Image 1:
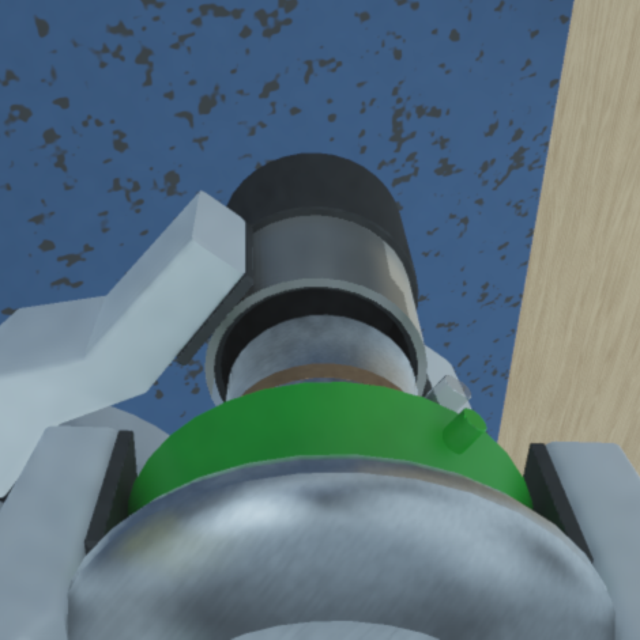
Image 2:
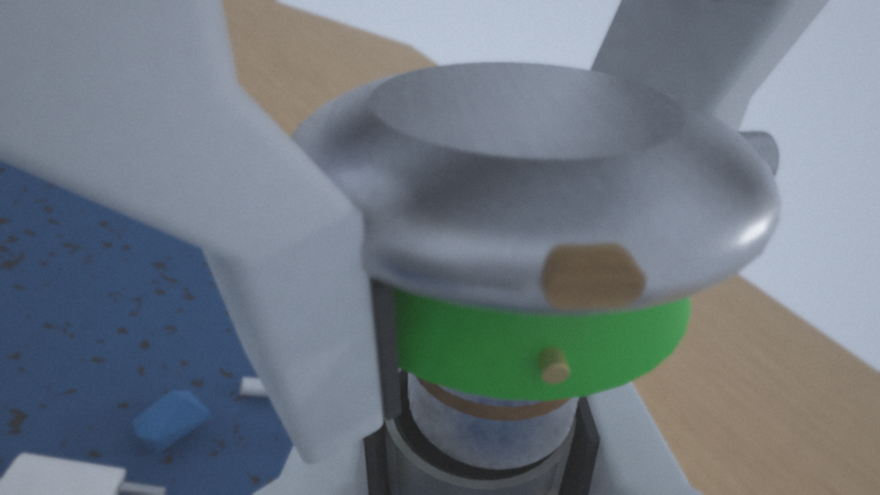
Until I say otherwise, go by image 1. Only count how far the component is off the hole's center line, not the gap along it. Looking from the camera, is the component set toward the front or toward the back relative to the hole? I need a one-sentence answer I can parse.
It is set toward the back.

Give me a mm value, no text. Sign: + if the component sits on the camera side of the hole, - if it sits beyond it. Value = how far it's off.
-2.1

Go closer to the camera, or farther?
Closer.

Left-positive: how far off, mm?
-0.8 mm

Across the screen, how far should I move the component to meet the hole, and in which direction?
0.8 mm to the left
